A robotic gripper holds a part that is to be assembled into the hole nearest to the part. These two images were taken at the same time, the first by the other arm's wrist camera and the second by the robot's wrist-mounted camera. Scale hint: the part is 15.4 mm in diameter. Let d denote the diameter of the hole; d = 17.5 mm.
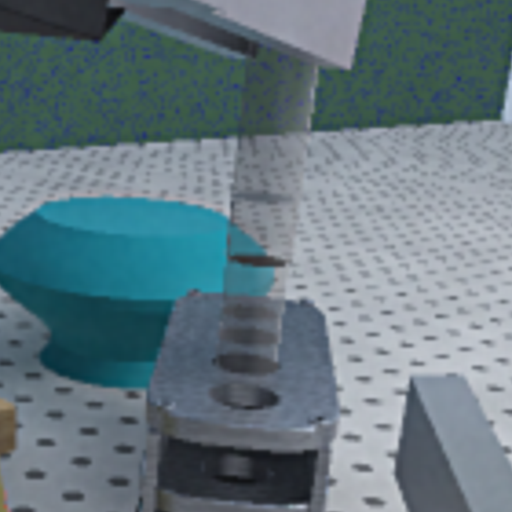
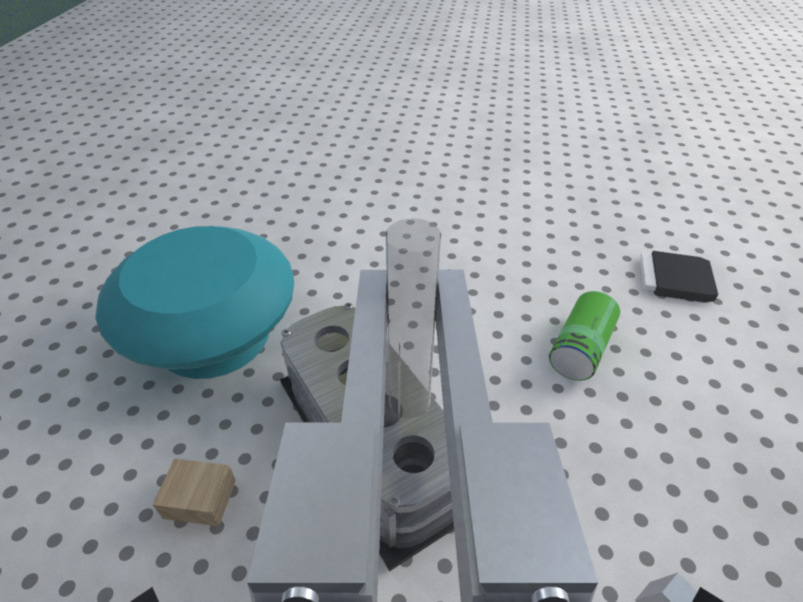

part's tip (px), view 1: [258, 260]
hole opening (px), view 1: [243, 396]
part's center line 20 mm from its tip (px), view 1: [269, 172]
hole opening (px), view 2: [413, 453]
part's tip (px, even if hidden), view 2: [409, 402]
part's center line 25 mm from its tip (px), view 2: [410, 358]
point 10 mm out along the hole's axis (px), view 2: [413, 440]
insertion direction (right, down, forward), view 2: [0.00, 0.71, 0.70]
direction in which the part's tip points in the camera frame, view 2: [0.00, 0.72, 0.69]
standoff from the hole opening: 32 mm
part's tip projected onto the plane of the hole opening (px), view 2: [408, 446]
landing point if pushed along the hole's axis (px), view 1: [244, 390]
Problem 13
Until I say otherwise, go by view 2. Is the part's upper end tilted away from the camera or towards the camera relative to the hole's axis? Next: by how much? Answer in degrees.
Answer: 1 degree away
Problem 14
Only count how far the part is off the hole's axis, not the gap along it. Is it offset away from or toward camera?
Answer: Away
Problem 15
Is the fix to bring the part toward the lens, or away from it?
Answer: Toward the lens, 3 mm.
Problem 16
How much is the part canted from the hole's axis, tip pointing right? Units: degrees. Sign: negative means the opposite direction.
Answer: 0
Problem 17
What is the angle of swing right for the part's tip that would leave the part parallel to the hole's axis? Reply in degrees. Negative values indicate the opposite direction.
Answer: 0
